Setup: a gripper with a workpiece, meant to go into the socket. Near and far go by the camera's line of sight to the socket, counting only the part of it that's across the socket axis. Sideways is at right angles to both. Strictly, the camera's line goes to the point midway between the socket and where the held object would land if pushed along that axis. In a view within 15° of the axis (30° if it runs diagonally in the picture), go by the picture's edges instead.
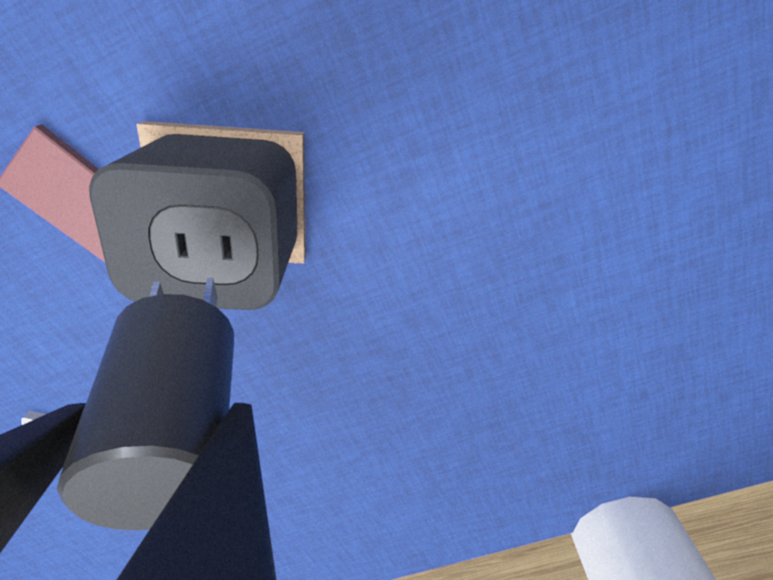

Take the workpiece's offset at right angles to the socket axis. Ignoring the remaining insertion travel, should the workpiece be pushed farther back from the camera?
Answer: No.

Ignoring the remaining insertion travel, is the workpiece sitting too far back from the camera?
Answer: Yes.

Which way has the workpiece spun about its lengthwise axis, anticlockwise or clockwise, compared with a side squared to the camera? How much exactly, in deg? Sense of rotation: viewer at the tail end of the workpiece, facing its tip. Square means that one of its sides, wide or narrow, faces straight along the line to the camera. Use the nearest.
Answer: Anticlockwise, 20 deg

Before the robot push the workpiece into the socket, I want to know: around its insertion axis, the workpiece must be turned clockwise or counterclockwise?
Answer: Clockwise

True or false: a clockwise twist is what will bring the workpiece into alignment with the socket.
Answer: True

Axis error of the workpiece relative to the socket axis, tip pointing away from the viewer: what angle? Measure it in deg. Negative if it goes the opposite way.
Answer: -1

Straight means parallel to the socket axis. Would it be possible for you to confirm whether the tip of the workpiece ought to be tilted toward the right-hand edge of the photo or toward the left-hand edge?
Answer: It ought to be tilted toward the right-hand edge.

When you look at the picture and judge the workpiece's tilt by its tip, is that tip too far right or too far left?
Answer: The tip is too far left.
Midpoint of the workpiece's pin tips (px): (186, 288)
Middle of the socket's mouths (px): (204, 246)
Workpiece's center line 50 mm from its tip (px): (150, 465)
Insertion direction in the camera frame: [-0.02, -0.49, 0.87]
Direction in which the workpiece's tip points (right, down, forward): [-0.19, -0.63, 0.76]
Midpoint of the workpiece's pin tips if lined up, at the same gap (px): (180, 277)
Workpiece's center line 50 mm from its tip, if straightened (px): (80, 436)
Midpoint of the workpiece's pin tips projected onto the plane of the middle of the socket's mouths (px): (209, 257)
